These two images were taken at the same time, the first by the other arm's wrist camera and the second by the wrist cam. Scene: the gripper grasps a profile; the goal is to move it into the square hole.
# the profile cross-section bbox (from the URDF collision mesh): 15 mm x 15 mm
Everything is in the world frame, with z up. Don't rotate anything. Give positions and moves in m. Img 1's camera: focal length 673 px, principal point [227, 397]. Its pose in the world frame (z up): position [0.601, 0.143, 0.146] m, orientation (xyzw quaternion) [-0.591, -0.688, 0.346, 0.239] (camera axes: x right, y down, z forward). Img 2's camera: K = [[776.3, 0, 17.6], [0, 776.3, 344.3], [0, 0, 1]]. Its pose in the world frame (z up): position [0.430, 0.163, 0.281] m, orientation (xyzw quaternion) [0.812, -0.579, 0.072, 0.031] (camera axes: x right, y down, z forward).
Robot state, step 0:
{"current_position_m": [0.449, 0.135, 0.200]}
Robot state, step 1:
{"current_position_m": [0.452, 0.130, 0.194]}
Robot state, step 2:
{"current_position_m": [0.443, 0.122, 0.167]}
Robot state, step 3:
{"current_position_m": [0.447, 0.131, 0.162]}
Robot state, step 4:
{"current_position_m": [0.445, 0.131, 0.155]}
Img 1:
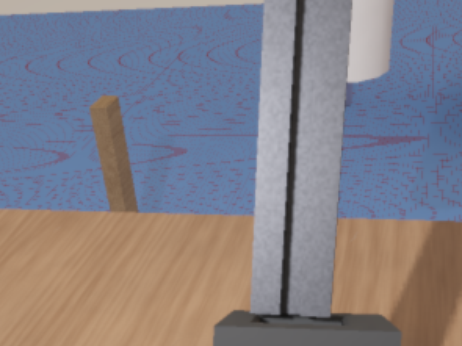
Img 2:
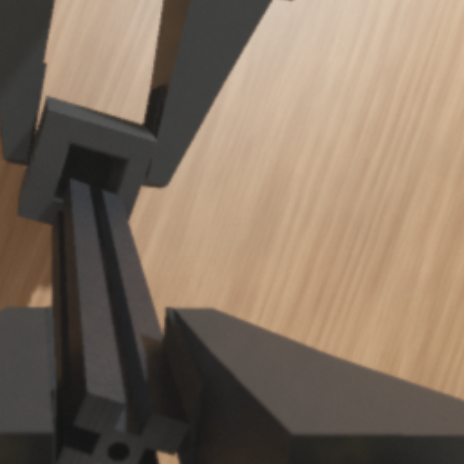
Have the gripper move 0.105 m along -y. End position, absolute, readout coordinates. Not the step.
[0.445, 0.026, 0.155]
